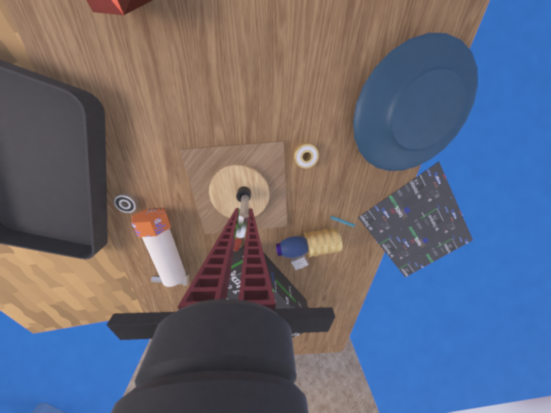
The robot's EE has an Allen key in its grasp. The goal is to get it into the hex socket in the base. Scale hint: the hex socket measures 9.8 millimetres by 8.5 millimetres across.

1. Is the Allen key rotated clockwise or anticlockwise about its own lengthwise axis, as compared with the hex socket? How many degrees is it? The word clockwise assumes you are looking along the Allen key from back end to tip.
Unclear from this view: somewhere between 26° clockwise and 6° anticlockwise. I'd look again from closer, or from another side.
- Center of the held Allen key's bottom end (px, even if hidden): [245, 198]
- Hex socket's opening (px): [243, 196]
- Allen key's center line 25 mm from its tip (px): [244, 207]
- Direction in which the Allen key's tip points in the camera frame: [-0.11, -0.44, 0.89]
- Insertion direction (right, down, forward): [-0.07, -0.47, 0.88]
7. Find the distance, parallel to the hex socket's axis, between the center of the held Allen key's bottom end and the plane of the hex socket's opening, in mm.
Can't tell exactly at this size: about 0 to 15 mm. A closer look would help.
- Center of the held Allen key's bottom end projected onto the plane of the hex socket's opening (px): [245, 197]
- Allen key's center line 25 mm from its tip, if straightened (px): [243, 208]
